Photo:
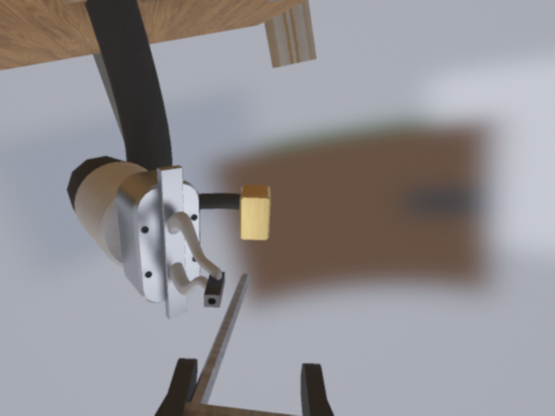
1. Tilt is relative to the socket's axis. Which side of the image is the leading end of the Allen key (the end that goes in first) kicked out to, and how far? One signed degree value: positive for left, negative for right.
-7°
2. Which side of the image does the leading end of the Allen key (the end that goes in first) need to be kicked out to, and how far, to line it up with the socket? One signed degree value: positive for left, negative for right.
7°
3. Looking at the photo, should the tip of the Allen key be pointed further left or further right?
It should be pointed further left.
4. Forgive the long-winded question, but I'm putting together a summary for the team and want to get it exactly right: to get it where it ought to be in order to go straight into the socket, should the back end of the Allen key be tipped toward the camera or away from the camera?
Away
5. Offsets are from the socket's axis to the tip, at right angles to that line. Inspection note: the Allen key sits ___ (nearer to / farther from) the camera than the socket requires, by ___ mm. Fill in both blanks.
Nearer to, 35.3 mm
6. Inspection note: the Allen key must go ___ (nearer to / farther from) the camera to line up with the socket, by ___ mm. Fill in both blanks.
Farther from, 35.3 mm
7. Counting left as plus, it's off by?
-14.2 mm
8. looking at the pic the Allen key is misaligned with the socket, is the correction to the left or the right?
to the left
